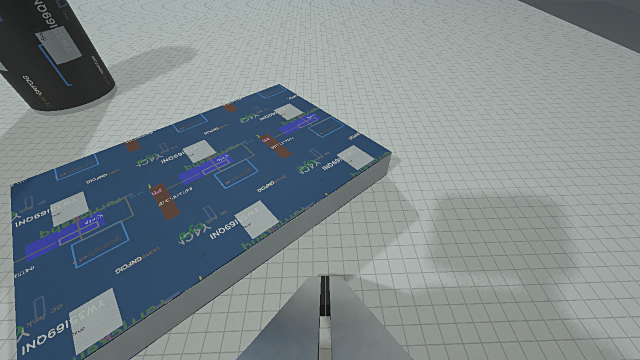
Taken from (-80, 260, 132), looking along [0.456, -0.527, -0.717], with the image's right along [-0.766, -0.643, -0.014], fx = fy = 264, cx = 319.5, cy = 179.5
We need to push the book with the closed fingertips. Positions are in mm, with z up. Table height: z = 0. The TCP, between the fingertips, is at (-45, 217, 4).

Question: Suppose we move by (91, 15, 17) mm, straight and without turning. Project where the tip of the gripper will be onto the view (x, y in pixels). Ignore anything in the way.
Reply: (185, 188)

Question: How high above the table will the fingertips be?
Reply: 21 mm

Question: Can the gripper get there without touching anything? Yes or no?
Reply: No
